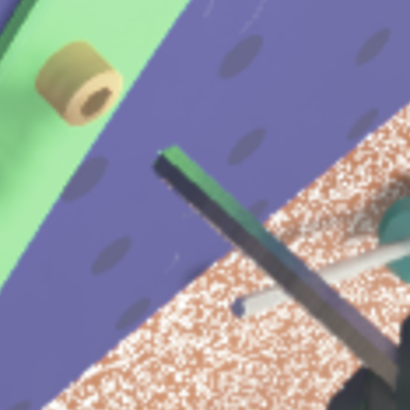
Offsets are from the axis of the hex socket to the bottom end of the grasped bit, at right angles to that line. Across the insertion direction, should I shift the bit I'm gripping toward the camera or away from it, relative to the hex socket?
I should shift it toward the camera.
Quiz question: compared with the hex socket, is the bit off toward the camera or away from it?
Away from it
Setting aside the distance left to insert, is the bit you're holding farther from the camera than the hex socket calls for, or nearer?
Farther
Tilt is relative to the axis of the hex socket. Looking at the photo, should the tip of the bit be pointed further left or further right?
It should be pointed further right.
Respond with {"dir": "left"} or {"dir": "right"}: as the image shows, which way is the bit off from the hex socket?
{"dir": "right"}
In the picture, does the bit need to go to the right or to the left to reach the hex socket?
It needs to go to the left.
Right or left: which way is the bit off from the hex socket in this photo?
It's off to the right.
